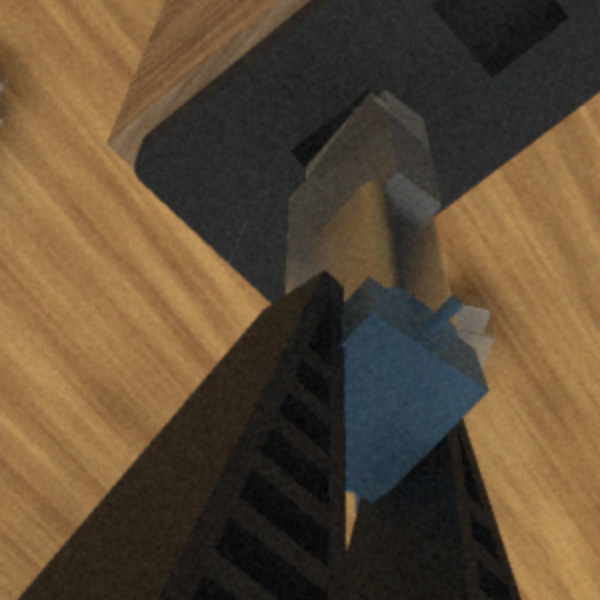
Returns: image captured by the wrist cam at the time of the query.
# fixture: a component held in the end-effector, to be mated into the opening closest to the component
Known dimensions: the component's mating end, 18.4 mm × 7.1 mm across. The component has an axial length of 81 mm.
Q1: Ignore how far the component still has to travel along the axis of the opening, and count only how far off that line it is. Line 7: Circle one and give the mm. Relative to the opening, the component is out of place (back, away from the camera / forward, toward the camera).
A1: Forward, toward the camera, 1 mm

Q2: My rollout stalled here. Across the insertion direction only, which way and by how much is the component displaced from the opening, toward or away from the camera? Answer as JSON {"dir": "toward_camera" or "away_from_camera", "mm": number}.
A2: {"dir": "toward_camera", "mm": 1}

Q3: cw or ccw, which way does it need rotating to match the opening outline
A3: cw

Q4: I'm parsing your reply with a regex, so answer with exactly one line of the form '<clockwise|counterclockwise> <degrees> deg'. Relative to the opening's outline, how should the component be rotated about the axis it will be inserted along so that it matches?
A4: clockwise 11 deg

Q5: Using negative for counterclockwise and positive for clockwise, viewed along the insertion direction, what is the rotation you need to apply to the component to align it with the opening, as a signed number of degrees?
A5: +11°

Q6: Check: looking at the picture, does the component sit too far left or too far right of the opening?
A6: Too far right

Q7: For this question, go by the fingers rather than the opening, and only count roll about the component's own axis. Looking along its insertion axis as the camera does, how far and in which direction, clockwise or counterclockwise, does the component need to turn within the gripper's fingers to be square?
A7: It needs to turn 11° clockwise in the fingers.

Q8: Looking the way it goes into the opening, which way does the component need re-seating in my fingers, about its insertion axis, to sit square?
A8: Clockwise

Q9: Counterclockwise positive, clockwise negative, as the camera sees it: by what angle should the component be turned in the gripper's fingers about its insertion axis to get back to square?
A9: -11°
